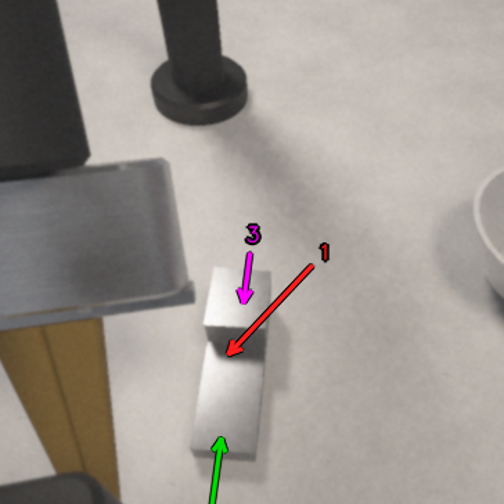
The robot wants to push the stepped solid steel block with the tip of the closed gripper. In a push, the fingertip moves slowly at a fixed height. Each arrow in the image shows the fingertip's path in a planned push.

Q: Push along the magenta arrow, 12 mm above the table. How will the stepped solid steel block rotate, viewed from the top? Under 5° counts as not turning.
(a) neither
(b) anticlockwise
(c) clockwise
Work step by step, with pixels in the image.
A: The push goes from (250, 253) to (243, 301).
In the image, it goes mostly down.
The center of mass is at (236, 348).
The push's line passes through the center of mass.
Pushing down, through the center of mass, slides it with almost no turn.
Answer: a
